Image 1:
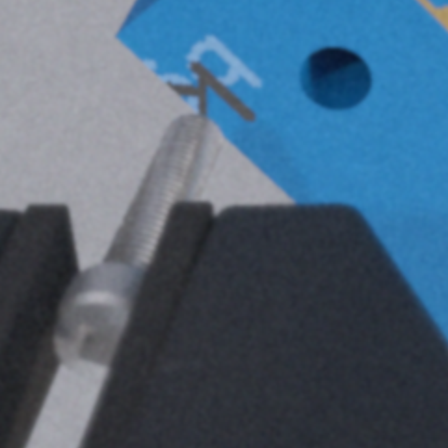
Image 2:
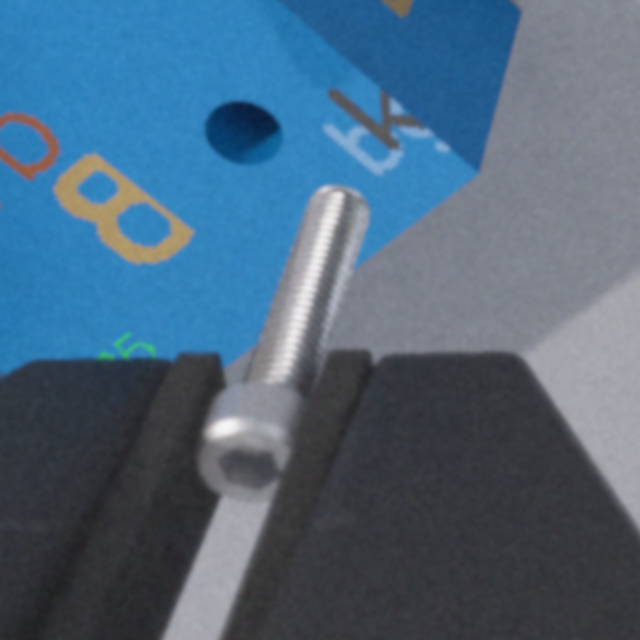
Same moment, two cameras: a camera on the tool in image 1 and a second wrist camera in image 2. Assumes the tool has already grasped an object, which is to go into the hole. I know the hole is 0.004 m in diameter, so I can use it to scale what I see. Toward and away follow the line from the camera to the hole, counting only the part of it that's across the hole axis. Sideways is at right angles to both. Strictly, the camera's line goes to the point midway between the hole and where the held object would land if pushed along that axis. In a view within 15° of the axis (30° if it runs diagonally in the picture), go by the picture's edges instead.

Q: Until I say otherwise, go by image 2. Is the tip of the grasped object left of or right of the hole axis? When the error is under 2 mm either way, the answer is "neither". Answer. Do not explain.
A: Right

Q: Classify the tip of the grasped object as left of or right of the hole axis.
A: Right

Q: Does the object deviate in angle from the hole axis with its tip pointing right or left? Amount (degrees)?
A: 0.4° left
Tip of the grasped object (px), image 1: (194, 137)
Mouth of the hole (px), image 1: (335, 78)
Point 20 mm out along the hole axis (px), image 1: (263, 298)
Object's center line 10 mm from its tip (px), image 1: (144, 246)
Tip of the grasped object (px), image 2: (339, 208)
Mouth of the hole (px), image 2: (243, 133)
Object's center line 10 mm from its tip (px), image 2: (291, 347)
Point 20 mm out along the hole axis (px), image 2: (122, 400)
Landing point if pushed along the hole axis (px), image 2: (366, 134)
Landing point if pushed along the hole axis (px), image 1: (221, 76)
